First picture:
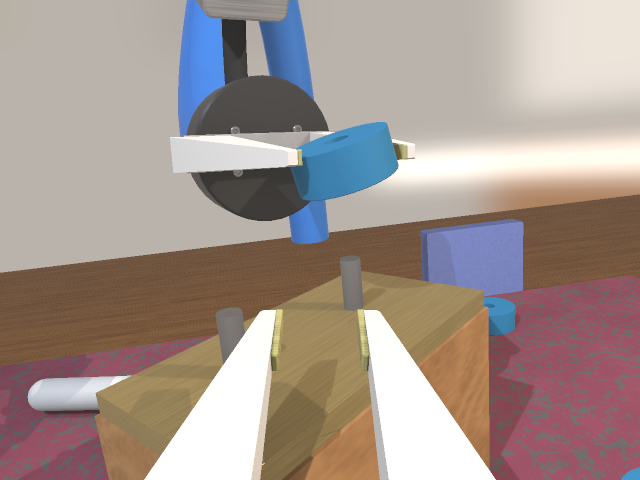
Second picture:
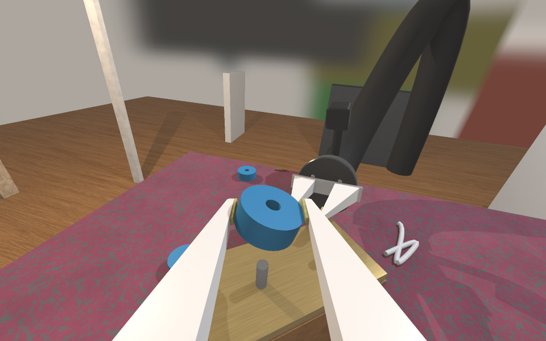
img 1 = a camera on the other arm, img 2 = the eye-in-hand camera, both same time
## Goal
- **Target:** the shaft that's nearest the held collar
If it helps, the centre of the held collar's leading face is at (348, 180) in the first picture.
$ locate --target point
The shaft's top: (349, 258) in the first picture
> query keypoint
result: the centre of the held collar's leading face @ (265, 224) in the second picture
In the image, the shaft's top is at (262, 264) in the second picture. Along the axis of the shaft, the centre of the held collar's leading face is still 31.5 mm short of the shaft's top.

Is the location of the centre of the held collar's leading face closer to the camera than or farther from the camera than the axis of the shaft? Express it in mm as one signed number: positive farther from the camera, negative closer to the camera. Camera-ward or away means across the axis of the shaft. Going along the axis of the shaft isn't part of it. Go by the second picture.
4

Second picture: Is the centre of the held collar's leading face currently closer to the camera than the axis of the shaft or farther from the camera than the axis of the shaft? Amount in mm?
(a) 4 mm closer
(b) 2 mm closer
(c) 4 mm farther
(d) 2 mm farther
c

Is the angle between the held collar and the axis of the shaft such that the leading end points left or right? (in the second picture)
left

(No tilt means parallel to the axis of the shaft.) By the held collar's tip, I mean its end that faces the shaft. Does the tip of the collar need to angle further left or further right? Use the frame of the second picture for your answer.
Further right

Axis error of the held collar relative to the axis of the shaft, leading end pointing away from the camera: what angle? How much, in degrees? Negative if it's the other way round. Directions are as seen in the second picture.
-1
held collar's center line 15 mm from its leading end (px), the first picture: (336, 142)
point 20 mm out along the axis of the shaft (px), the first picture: (346, 209)
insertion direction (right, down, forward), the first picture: [0.09, 0.97, 0.24]
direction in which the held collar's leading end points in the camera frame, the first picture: [0.31, 0.89, 0.33]
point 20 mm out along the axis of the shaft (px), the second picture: (264, 243)
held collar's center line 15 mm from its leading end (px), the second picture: (272, 206)
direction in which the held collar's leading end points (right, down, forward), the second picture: [-0.31, 0.84, 0.45]
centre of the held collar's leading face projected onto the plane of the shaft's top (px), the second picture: (262, 259)
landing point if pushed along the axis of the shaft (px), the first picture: (354, 260)

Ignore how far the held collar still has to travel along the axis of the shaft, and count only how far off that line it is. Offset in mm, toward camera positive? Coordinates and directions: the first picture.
3 mm

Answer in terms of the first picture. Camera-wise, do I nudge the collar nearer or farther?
farther
